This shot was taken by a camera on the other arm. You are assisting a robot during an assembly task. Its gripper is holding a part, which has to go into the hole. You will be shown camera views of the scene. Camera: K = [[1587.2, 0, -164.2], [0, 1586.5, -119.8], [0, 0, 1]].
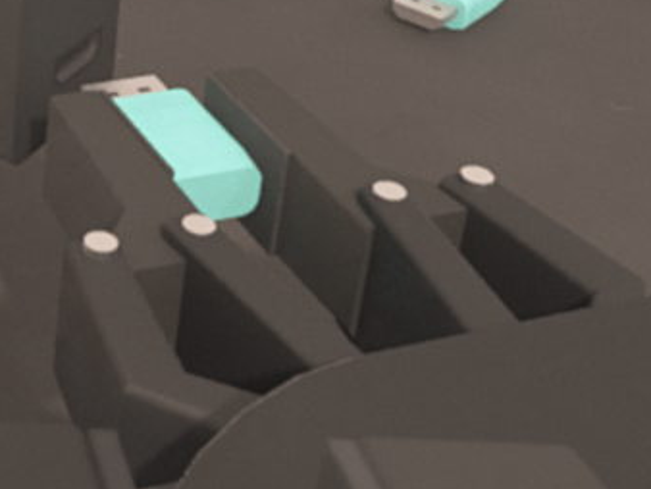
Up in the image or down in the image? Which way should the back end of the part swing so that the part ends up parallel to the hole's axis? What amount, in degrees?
up, 18°

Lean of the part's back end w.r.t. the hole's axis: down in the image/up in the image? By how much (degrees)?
down, 18°

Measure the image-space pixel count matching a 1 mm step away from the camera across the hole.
2.3

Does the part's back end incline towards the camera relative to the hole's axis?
yes

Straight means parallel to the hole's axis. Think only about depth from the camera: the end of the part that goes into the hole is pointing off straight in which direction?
Away from the camera

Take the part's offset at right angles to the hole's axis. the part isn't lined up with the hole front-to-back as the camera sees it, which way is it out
forward, toward the camera

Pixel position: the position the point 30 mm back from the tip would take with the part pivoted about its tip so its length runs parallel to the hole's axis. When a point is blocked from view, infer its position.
(276, 151)

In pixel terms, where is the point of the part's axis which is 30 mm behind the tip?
(199, 185)

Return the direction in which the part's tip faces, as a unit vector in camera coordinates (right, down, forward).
[-0.29, -0.39, 0.88]

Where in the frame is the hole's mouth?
(77, 58)

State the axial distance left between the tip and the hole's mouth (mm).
9.6 mm

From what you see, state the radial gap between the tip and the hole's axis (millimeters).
3.2 mm
